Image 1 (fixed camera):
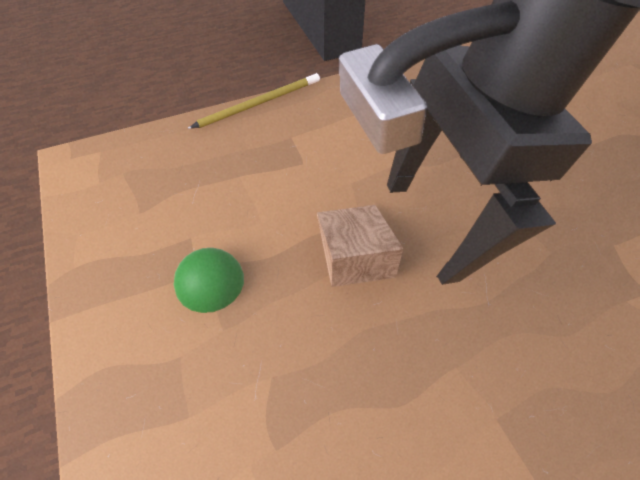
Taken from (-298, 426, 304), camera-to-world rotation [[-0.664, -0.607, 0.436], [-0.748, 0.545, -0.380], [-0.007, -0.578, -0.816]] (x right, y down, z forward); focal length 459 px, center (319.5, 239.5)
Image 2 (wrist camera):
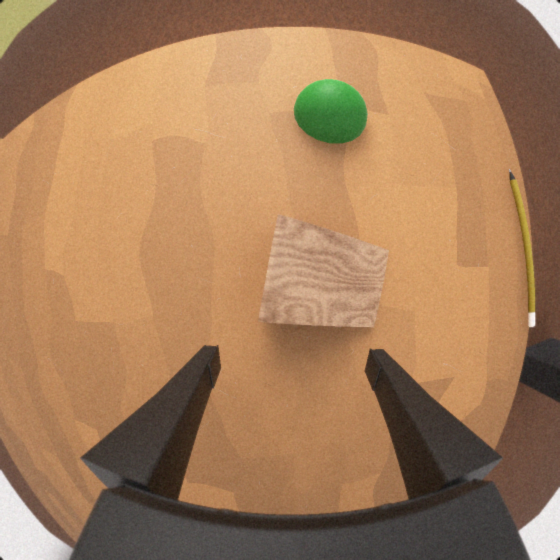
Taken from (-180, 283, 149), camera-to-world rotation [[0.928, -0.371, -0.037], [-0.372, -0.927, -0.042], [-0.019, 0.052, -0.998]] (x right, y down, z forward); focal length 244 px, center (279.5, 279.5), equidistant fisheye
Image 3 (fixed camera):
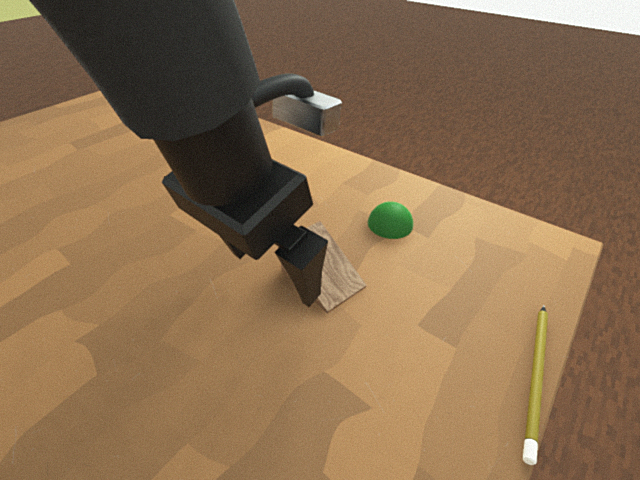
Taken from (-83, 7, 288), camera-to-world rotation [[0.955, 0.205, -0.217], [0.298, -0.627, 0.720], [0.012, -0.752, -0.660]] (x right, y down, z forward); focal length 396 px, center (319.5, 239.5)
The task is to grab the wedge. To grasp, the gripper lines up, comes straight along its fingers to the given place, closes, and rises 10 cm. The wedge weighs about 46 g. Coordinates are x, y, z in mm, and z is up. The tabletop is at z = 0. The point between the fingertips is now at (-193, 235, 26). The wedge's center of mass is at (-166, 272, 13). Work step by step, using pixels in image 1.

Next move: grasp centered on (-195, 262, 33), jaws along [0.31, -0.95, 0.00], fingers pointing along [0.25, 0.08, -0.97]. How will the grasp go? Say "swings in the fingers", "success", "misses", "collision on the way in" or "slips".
Open fingertips: (372, 289) and (421, 209)
Their height above the table: 33 mm
Way in: clear.
The fingers overlap it by 7 mm from their tips.
They meet a corner or a slope.
That's too steep for friction to hold.
Answer: slips
